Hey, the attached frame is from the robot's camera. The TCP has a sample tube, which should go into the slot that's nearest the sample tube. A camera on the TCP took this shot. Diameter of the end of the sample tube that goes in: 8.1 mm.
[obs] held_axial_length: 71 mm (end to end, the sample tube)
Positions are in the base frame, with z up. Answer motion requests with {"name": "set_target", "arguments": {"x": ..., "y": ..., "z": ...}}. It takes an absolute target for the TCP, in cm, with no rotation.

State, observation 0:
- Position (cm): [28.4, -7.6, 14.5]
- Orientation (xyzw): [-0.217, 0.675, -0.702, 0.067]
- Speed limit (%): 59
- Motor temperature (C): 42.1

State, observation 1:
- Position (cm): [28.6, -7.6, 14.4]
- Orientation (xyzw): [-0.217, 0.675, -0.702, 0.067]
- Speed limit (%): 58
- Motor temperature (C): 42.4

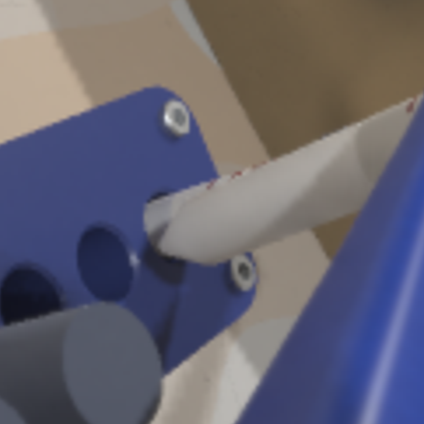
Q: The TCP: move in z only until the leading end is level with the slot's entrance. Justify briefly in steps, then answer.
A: Now at [28.6, -7.6, 14.4]
Move by [0.0, 0.0, -1.0]
x: 28.6 + 0.0 = 28.6
y: -7.6 + 0.0 = -7.6
z: 14.4 - 1.0 = 13.4
So: {"name": "set_target", "arguments": {"x": 28.6, "y": -7.6, "z": 13.4}}
